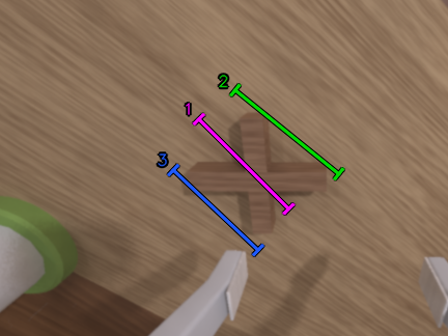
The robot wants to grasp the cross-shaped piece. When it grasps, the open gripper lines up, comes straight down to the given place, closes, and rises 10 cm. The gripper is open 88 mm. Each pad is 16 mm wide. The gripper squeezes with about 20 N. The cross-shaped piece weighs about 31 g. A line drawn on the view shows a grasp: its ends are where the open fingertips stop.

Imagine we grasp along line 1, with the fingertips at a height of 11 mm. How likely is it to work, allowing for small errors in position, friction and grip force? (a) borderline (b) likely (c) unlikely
b
